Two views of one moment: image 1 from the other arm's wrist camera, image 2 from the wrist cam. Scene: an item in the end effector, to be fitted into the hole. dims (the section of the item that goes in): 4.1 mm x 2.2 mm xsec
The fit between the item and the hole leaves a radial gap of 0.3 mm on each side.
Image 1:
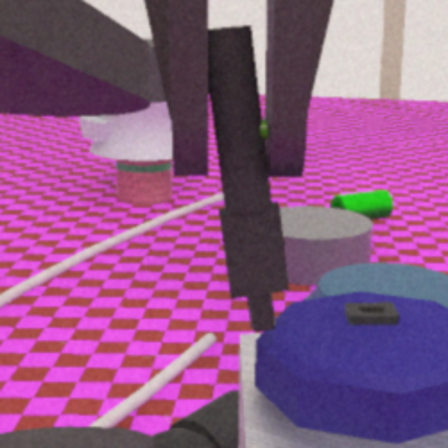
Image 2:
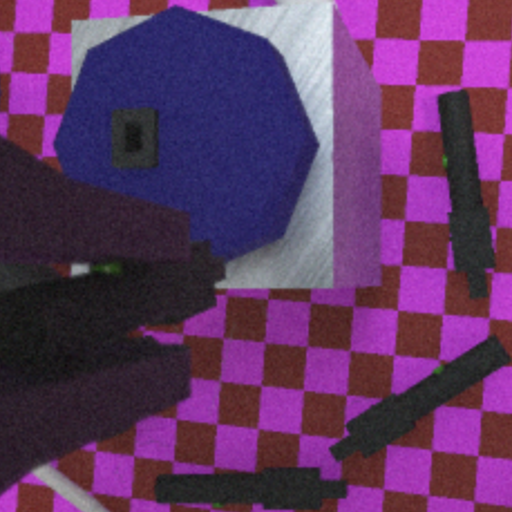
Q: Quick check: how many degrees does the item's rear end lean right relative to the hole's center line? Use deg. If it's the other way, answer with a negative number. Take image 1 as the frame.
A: -7

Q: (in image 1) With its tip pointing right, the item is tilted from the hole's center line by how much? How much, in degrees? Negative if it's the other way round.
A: +7

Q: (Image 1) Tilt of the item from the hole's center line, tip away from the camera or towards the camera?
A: away

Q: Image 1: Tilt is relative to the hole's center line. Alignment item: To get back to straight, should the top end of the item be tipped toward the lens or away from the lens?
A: The top end should be tipped 2° away from the lens.

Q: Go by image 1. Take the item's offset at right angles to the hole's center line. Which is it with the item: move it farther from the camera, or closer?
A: Move it farther from the camera, 17.4 mm.

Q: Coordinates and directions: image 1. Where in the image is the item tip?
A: (263, 328)

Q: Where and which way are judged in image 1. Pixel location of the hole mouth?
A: (371, 309)

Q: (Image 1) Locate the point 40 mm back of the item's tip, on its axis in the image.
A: (232, 78)

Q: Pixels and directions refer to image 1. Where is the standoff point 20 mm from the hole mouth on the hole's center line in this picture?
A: (377, 202)

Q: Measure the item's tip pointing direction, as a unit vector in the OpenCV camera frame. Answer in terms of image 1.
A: [0.08, 0.95, 0.32]

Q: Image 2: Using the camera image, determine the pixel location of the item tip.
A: (218, 268)

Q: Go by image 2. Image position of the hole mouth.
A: (132, 137)

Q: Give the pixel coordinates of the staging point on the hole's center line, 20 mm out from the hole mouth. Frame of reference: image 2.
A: (56, 106)

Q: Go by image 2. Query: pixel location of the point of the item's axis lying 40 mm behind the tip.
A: (65, 317)

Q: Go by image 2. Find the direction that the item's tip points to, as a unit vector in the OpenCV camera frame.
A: [0.17, -0.13, 0.98]

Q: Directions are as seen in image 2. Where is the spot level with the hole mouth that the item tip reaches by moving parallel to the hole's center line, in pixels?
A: (225, 268)

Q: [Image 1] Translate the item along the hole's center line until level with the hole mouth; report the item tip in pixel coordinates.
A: (263, 344)
